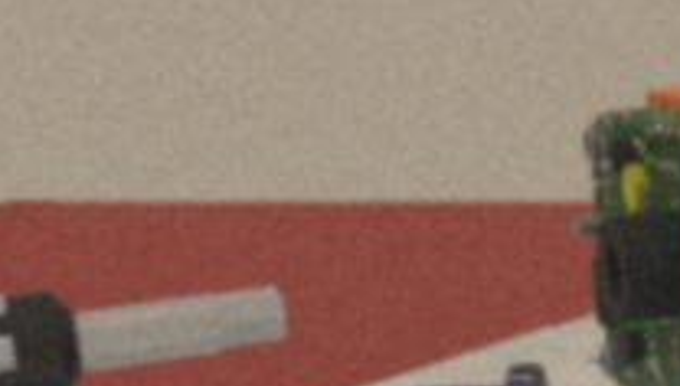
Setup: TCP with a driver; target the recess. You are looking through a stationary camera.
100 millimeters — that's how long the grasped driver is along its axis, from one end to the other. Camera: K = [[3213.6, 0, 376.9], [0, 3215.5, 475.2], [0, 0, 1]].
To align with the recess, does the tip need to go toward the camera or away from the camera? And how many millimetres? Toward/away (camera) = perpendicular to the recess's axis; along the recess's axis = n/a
1 mm away
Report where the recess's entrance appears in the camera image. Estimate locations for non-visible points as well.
x=612, y=271
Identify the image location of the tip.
x=282, y=312
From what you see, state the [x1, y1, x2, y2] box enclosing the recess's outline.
[604, 245, 620, 297]
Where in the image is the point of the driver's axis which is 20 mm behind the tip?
x=151, y=331
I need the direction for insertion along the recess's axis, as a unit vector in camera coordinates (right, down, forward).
[0.97, -0.13, 0.19]
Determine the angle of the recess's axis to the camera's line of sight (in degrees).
74
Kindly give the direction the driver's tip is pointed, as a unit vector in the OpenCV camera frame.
[0.97, -0.16, 0.16]
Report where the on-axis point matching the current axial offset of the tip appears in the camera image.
x=280, y=312
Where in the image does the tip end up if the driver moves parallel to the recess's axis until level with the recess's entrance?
x=614, y=270
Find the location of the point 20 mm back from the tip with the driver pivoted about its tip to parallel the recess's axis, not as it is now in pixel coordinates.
x=150, y=328
